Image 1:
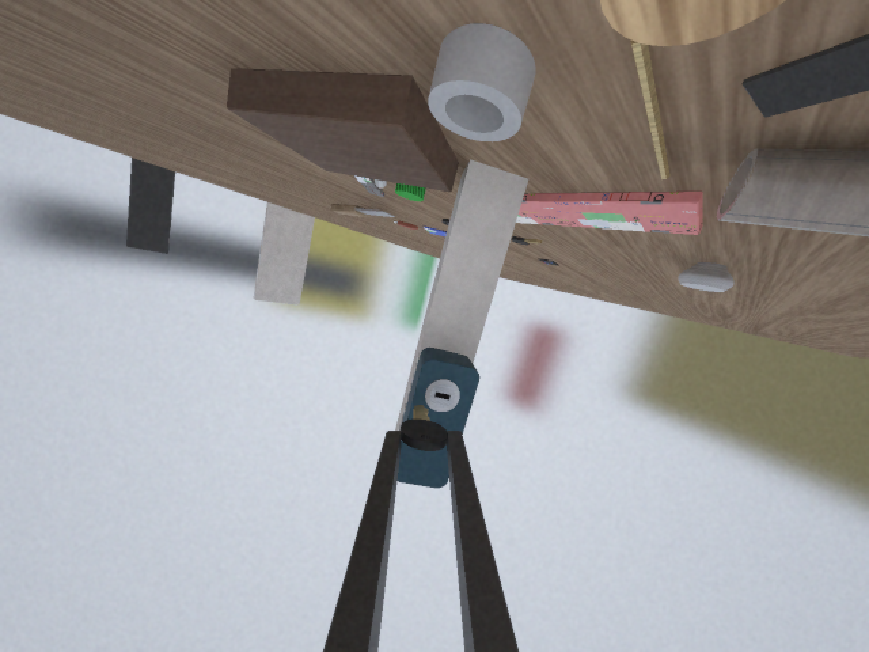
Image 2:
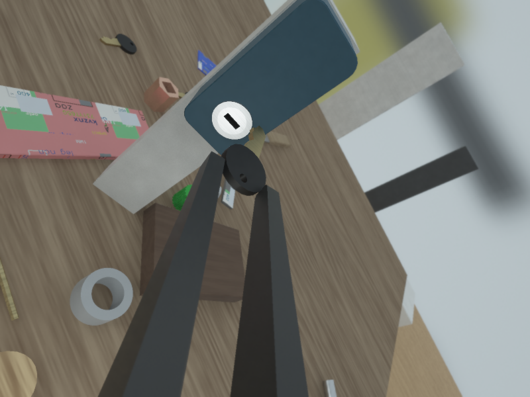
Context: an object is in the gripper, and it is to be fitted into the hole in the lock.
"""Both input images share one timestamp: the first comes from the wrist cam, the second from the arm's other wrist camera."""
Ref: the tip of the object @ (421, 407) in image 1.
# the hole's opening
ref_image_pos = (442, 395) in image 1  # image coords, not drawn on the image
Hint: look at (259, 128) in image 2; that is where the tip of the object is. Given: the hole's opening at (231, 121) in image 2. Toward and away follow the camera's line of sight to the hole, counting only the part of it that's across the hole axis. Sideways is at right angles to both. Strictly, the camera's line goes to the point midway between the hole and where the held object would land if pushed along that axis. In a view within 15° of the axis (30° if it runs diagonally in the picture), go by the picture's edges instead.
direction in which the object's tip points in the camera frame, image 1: [-0.09, -0.10, 0.99]
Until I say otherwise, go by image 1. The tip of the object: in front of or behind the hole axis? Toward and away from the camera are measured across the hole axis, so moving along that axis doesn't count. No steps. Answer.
behind
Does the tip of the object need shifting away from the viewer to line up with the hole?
no
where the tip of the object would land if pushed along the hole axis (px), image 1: (421, 406)
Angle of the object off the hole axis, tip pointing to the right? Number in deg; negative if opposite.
-1
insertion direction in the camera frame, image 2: [0.12, -0.65, 0.75]
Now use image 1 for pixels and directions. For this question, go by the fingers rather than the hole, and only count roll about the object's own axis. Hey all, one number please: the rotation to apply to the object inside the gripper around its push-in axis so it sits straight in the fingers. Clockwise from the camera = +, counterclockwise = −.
-10°
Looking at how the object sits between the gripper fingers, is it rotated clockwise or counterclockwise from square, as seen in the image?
Clockwise
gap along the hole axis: 0.001 m
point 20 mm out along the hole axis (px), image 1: (447, 413)
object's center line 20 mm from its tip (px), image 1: (422, 422)
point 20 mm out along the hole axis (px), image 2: (222, 141)
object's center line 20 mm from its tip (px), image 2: (250, 152)
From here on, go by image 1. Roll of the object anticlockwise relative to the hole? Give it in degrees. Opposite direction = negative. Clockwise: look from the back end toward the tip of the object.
4
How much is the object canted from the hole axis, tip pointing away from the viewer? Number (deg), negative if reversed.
6
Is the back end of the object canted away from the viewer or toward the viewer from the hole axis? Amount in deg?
6° toward
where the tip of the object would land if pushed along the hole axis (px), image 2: (259, 127)
